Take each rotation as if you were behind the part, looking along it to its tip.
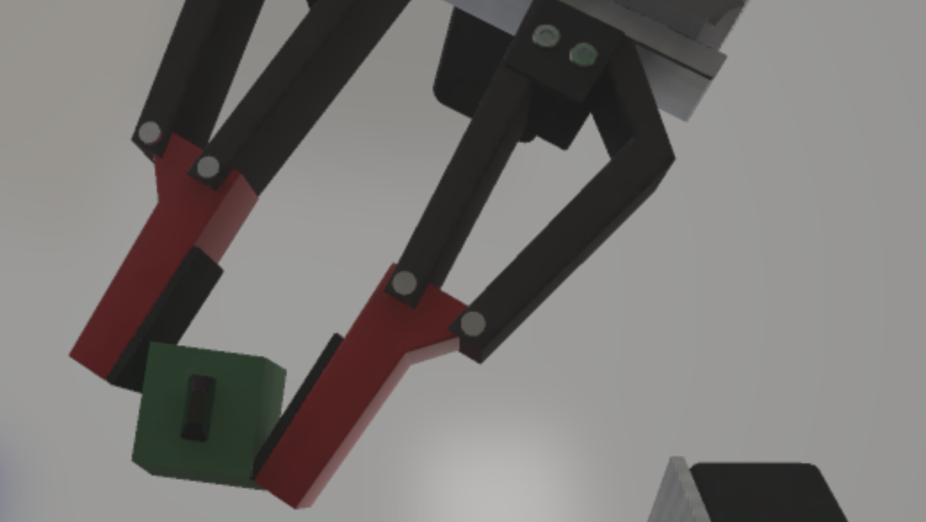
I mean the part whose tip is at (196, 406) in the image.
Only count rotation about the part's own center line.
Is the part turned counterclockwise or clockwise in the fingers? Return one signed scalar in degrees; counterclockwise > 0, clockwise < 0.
-26
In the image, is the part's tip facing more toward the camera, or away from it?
toward
